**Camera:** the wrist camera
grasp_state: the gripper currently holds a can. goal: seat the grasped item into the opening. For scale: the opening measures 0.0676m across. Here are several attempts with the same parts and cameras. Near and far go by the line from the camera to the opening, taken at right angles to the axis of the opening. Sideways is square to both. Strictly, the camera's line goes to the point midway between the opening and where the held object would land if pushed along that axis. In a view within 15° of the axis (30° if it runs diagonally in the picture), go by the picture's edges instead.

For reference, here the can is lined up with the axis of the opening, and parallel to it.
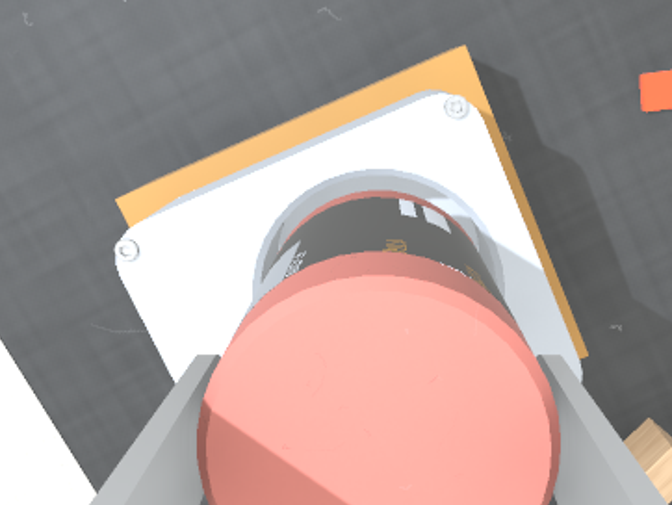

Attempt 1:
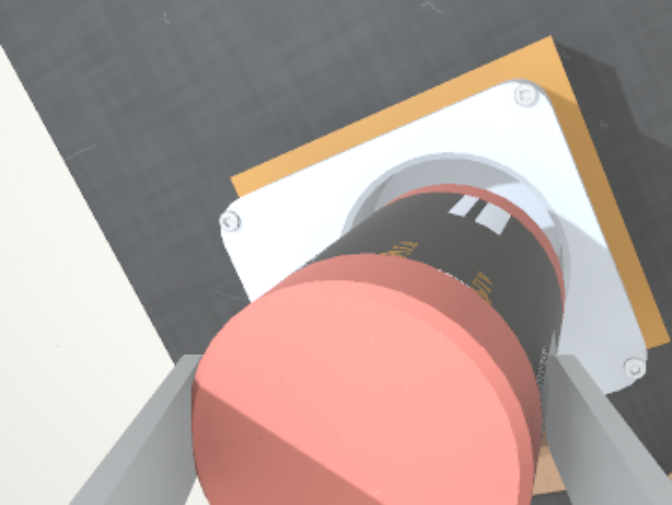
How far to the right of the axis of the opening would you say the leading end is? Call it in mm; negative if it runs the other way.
3.1

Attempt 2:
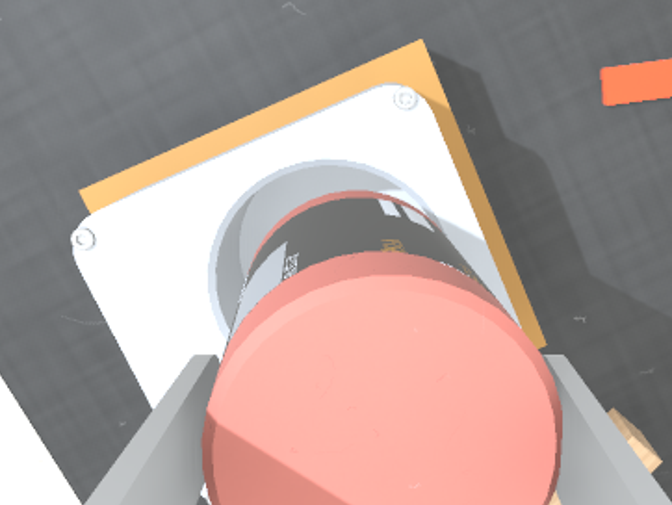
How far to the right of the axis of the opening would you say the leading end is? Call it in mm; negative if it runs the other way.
7.3
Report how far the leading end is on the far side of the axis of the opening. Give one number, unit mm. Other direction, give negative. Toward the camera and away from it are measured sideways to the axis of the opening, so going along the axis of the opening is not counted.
1.0

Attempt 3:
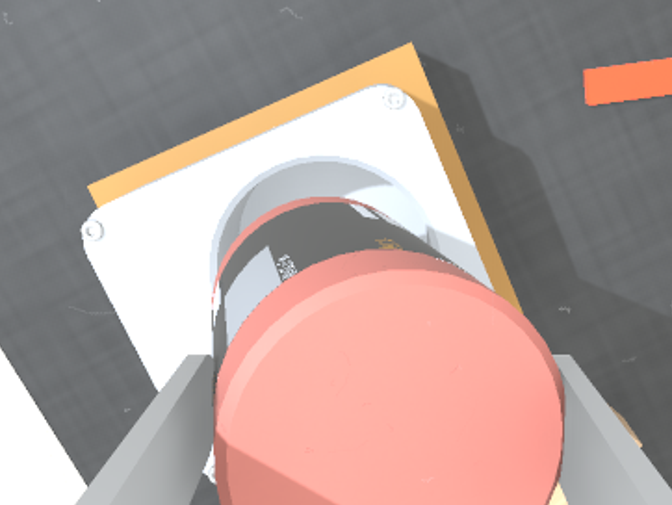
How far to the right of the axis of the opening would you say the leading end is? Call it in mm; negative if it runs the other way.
0.7
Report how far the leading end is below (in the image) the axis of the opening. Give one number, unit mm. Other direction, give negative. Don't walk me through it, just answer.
3.2

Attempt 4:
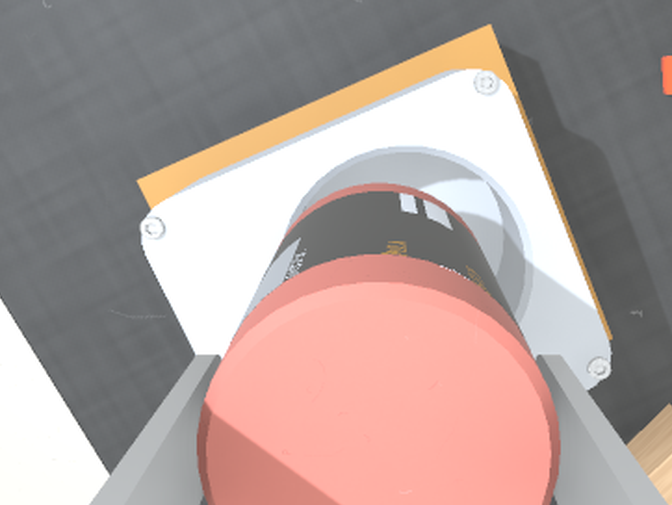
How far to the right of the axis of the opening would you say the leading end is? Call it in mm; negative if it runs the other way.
-7.5
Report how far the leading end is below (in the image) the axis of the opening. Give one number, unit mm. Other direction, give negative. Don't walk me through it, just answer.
4.3

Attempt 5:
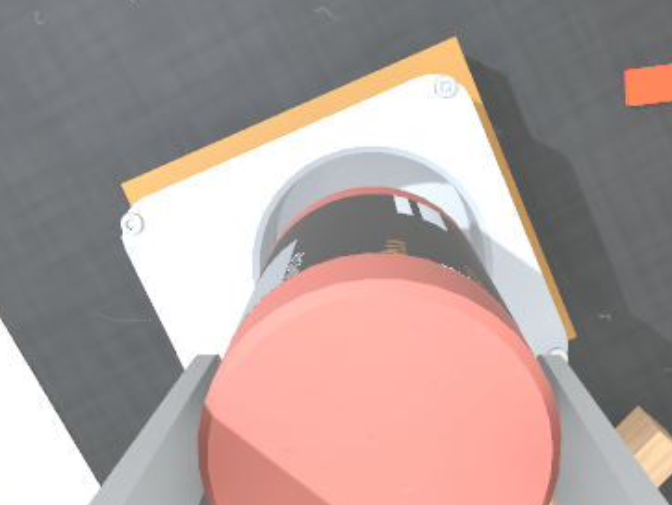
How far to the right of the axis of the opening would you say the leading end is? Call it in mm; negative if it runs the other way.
0.2
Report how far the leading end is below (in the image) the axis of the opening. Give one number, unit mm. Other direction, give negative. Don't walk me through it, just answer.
4.5

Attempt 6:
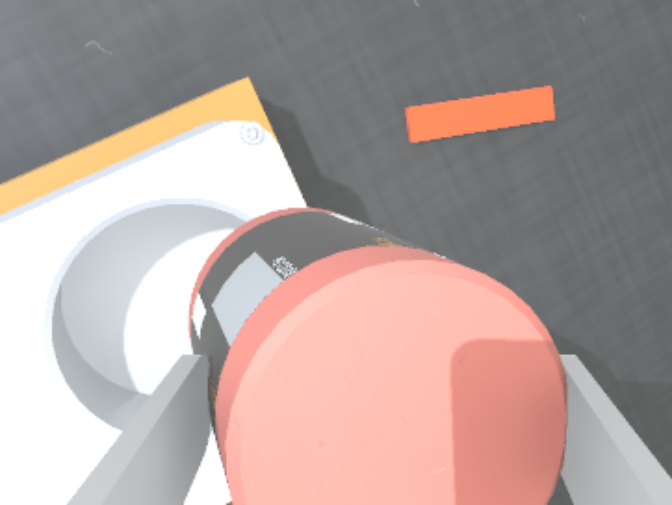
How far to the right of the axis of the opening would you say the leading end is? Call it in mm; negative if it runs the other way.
31.3
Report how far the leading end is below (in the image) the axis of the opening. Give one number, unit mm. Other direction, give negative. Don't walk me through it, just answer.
-2.5

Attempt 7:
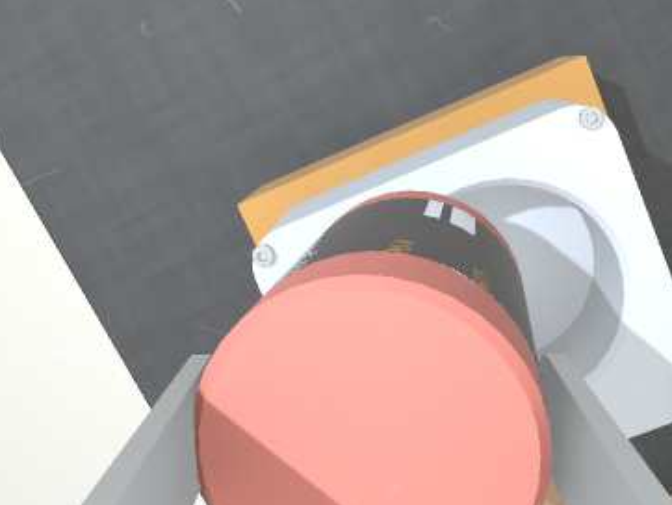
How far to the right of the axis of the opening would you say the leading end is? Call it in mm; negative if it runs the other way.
-25.9
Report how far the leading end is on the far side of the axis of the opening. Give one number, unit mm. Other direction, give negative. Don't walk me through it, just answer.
-8.7
